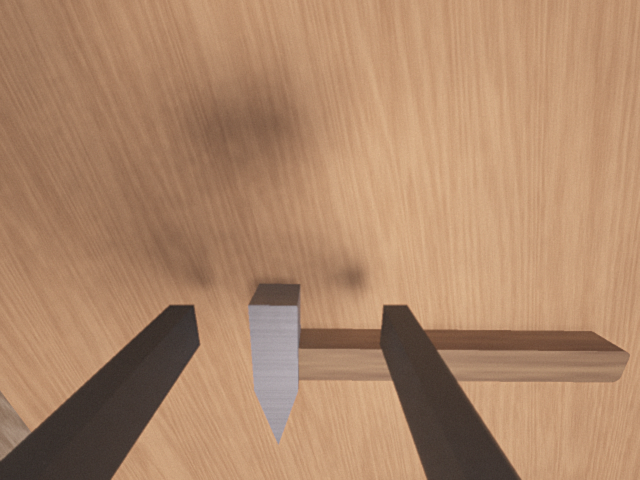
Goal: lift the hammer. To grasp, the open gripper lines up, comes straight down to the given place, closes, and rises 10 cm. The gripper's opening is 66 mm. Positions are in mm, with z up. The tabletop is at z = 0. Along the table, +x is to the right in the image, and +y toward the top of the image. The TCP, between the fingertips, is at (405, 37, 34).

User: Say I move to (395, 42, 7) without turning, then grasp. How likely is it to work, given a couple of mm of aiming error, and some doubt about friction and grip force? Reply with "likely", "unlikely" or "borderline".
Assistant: borderline
